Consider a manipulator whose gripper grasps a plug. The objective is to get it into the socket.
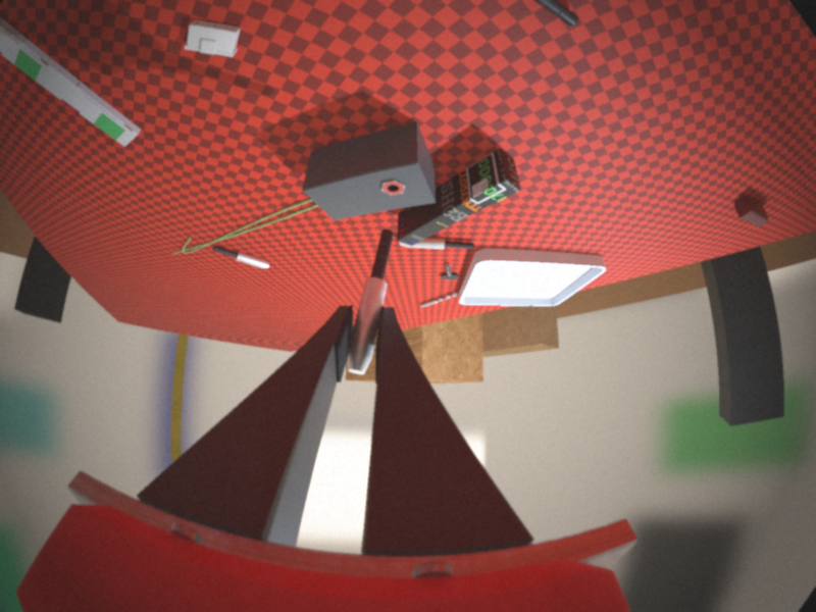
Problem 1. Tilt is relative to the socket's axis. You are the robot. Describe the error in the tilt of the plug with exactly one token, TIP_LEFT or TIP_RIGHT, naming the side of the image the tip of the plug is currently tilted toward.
TIP_RIGHT

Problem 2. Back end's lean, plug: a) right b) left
b

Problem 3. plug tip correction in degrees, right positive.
-9

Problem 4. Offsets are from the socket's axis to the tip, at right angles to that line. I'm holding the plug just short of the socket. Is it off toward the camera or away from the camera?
It's off toward the camera.

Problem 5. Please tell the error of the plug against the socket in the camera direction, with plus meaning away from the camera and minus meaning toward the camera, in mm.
-2.9 mm

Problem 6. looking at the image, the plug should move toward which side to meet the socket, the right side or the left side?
the right side

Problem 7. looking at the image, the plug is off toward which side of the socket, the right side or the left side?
the left side

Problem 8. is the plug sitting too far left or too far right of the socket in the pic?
too far left

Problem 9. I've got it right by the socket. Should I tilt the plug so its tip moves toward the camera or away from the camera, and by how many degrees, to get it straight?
Tip toward the camera, 8°

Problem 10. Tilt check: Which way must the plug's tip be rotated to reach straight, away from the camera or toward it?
The tip must be rotated 8° toward the camera.

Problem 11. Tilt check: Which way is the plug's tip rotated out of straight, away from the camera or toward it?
The tip is rotated 8° away from the camera.
